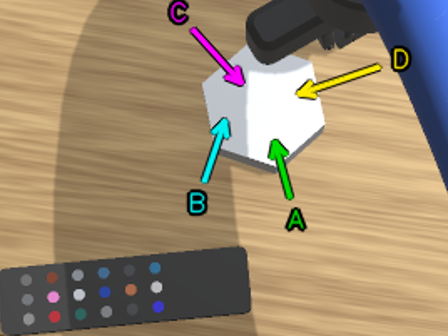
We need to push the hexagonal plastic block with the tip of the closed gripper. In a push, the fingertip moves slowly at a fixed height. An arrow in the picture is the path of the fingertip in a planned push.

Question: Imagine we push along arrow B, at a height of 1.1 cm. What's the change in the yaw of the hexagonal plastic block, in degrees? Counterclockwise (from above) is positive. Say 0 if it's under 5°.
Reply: -26
